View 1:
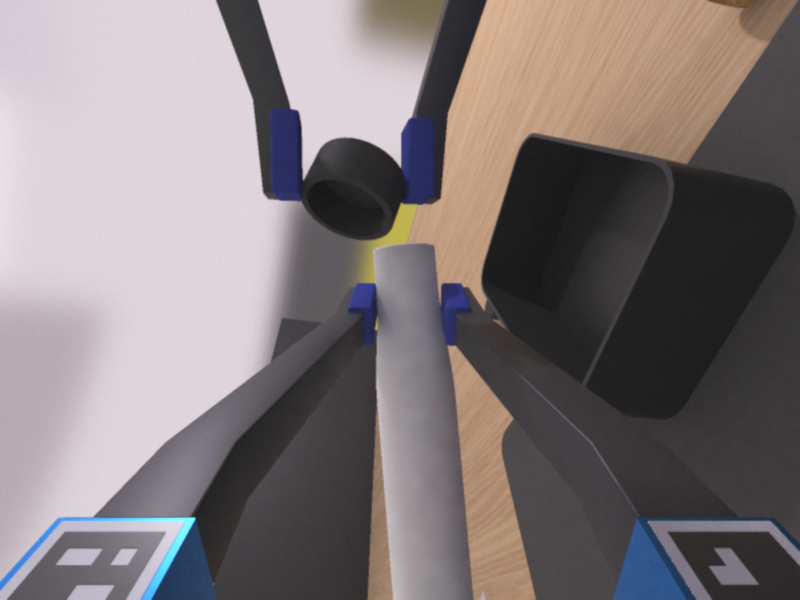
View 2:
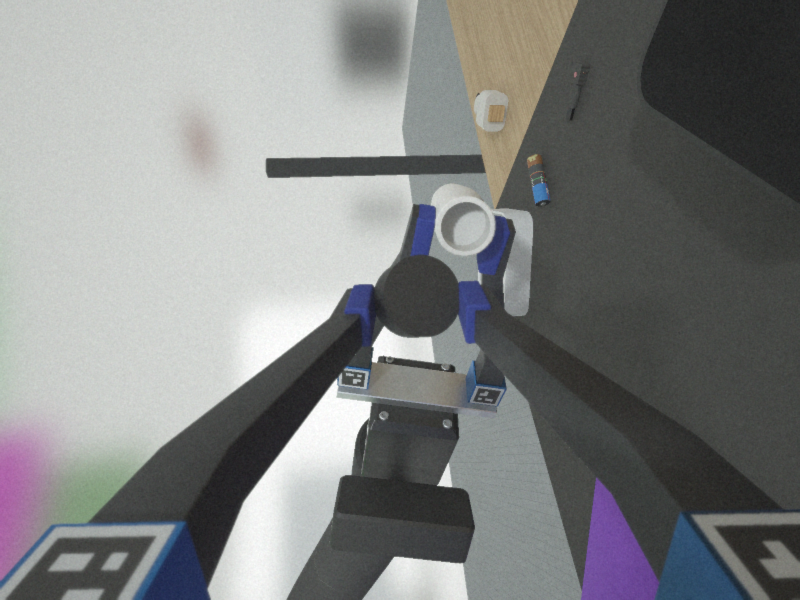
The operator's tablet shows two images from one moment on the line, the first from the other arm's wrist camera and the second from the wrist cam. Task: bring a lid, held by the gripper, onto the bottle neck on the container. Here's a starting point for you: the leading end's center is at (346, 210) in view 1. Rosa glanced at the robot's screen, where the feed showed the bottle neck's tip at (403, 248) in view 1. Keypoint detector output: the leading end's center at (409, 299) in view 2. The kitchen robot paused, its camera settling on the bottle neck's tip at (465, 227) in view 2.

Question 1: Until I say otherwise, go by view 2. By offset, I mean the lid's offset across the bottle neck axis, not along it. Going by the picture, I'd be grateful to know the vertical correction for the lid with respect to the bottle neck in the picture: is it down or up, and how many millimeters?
Up, 24.4 mm

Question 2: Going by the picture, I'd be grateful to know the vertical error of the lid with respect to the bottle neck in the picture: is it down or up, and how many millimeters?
Down, 24.4 mm

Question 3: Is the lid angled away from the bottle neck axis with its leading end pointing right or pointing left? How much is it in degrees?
Left, 23.1 deg

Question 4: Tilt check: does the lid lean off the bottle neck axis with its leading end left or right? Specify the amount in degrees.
Left, 23.1 deg

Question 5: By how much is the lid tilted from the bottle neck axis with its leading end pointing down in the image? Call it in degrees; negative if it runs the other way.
21.5

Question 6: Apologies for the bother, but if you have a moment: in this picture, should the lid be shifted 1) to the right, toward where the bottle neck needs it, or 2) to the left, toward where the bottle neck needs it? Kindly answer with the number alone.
1

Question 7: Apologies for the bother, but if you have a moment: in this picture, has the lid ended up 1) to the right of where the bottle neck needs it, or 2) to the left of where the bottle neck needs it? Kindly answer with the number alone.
2
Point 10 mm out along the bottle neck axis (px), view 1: (401, 218)
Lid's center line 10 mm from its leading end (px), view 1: (357, 183)
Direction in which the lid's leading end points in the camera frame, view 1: [-0.26, 0.85, -0.46]
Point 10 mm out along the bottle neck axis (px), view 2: (467, 230)
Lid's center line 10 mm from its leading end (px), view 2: (420, 296)
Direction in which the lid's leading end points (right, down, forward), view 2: [-0.33, 0.11, 0.94]
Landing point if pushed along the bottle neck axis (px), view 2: (410, 293)
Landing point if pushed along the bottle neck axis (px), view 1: (348, 237)

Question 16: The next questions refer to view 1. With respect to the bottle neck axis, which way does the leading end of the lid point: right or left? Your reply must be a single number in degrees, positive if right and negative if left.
-20.7
